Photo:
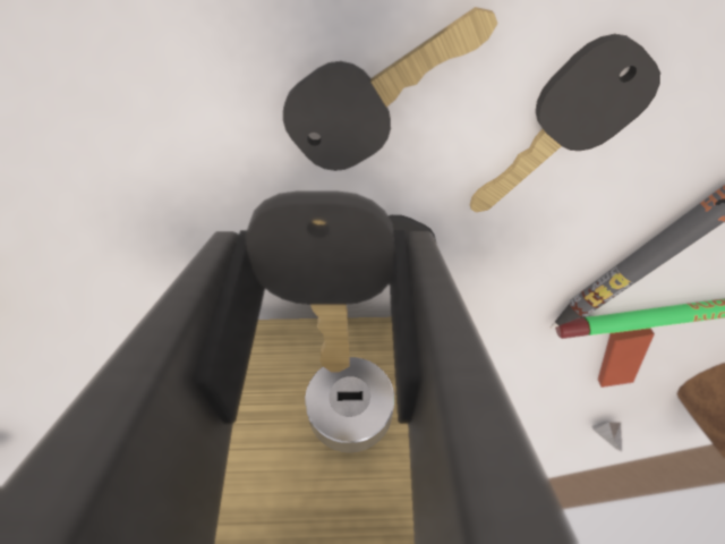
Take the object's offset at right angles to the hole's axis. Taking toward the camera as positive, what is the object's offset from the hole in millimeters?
3 mm
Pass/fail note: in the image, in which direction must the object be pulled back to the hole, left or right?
Right
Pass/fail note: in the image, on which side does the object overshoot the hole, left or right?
Left
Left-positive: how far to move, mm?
-4 mm
